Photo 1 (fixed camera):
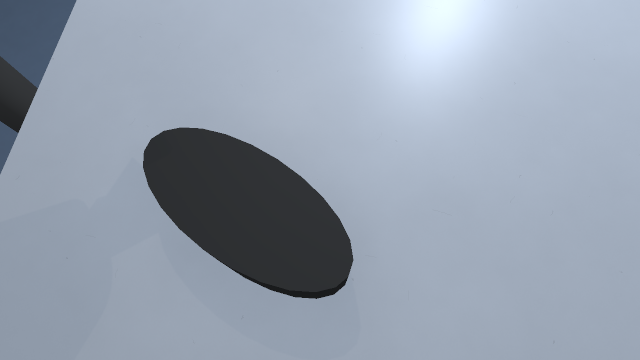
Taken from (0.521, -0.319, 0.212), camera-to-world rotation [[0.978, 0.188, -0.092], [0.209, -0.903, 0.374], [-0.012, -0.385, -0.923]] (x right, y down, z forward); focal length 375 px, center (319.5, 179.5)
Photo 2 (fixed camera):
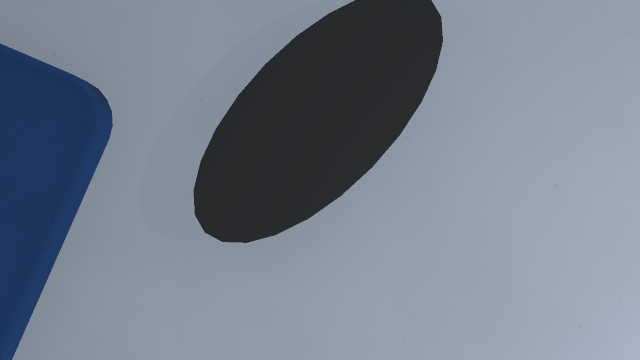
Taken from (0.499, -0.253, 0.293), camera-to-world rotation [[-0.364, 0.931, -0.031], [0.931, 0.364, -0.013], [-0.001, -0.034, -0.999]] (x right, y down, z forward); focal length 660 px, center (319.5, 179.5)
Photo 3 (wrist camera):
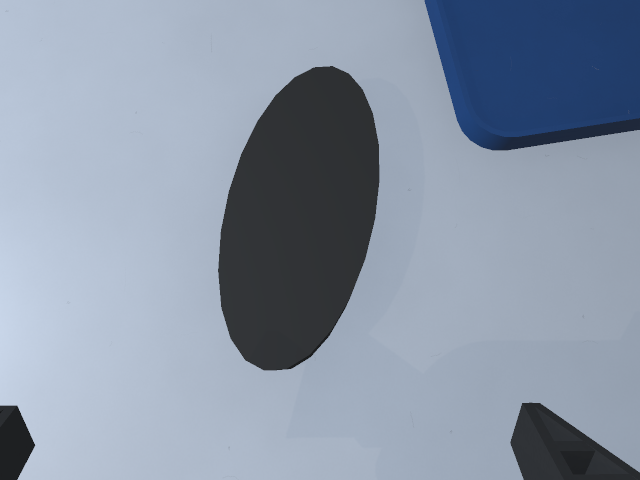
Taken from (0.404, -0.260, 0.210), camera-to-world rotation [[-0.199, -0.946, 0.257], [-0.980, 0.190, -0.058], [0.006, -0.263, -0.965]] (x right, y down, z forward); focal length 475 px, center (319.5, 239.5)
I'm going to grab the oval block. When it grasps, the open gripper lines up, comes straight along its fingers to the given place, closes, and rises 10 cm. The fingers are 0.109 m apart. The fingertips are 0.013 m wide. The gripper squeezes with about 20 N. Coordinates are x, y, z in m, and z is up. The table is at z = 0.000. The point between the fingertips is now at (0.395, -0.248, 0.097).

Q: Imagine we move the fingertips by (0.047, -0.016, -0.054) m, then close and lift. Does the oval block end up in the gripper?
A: No

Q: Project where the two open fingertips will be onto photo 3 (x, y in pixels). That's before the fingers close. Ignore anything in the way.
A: (155, 261) and (457, 260)

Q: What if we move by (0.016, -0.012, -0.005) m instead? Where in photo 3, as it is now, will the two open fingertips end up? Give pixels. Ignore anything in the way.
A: (84, 342) and (532, 341)

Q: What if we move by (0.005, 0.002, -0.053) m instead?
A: (115, 394) and (442, 392)

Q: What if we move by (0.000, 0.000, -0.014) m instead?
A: (59, 419) and (493, 417)

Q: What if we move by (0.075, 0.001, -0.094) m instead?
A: (139, 229) and (379, 229)

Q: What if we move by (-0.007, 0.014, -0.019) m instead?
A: (16, 455) and (443, 453)
